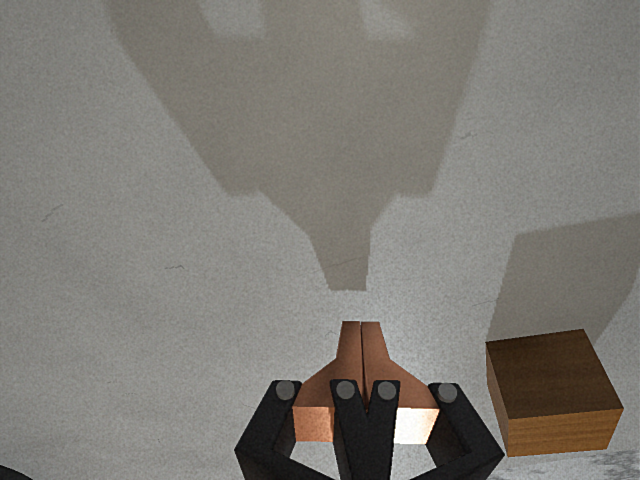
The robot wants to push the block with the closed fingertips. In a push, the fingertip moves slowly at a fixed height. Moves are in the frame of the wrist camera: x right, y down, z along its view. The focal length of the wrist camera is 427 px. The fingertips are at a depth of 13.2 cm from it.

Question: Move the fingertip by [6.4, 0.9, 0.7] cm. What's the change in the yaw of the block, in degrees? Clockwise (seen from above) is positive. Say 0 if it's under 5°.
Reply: 16

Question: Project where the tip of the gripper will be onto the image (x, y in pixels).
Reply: [554, 364]

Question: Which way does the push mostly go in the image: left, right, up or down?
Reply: right

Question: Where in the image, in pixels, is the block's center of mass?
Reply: [544, 394]

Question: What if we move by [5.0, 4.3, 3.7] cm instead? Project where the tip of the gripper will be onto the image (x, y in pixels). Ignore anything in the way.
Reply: [476, 427]

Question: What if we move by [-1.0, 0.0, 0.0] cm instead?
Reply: [325, 341]

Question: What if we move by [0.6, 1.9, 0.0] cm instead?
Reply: [378, 401]

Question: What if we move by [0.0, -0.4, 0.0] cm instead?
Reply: [358, 330]
